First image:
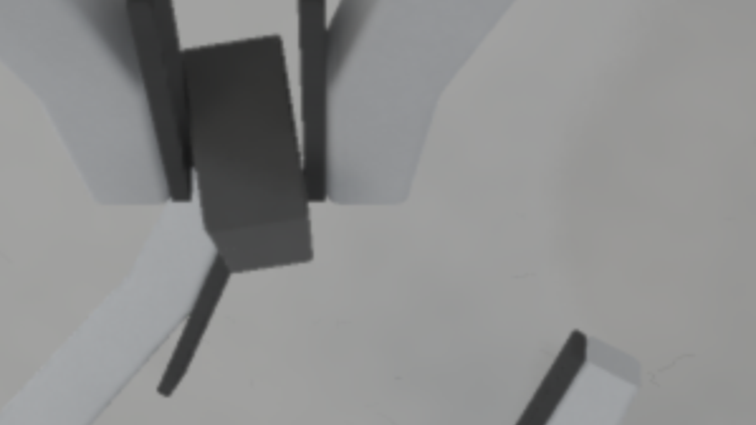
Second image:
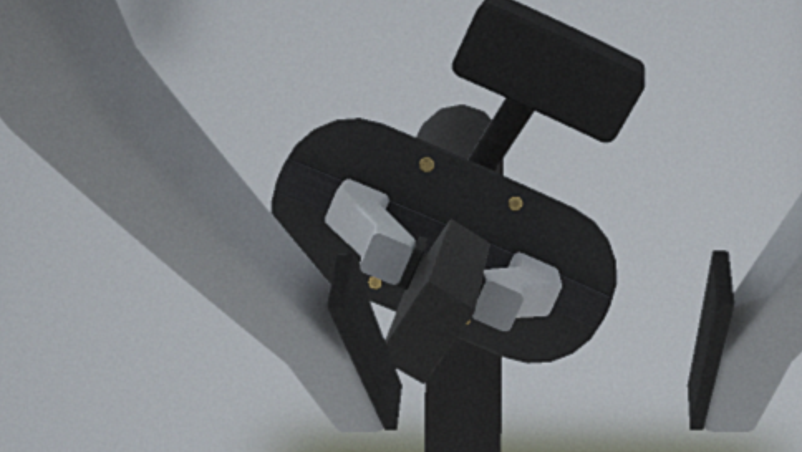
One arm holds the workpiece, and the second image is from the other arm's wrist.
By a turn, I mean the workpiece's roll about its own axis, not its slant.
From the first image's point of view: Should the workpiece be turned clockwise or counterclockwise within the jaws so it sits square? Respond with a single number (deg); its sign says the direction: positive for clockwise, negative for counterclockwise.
9
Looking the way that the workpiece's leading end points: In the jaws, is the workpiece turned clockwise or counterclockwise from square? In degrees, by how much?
9 degrees counterclockwise
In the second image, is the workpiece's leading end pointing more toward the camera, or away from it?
Toward
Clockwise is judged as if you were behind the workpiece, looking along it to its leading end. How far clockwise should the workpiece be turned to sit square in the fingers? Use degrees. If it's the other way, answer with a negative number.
9
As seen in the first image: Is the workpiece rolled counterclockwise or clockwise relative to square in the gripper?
Counterclockwise
